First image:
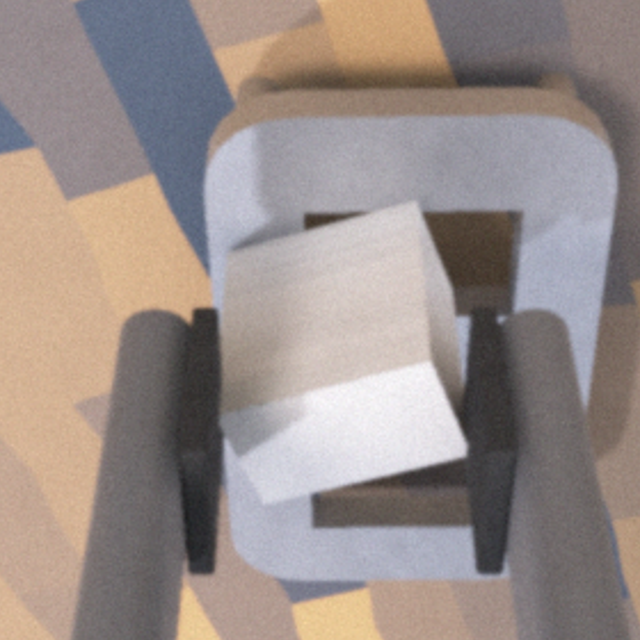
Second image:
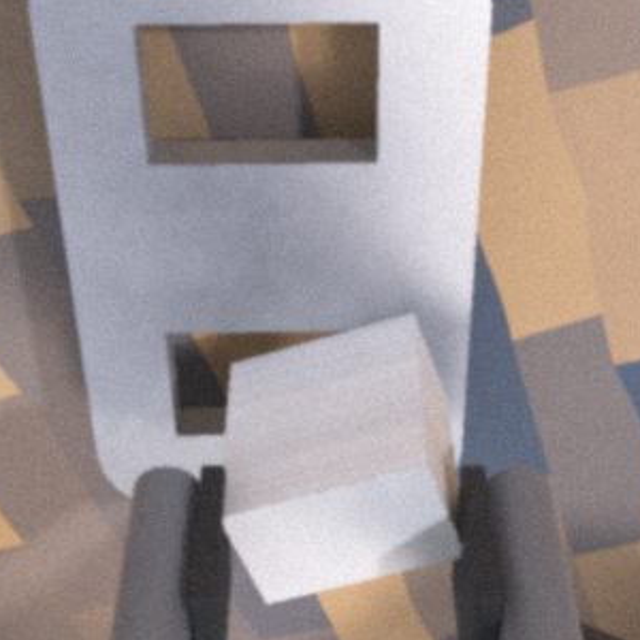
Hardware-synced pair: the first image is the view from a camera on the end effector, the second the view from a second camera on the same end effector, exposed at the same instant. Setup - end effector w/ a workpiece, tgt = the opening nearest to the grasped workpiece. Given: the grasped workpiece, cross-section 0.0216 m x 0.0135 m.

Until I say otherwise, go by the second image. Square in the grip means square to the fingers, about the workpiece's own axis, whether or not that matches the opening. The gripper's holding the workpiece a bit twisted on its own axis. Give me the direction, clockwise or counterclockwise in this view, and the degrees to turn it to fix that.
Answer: Clockwise, 20°
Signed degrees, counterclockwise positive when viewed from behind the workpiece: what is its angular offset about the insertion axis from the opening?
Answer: +19
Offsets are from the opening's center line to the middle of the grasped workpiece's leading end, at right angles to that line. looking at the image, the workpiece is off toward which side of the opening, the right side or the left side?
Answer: the right side
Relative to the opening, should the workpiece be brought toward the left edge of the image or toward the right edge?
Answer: It should be brought toward the left edge.
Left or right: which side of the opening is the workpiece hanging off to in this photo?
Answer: right
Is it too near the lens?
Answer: Yes
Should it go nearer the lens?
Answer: No
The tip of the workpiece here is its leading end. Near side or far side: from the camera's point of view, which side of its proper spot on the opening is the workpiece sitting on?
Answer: Near side
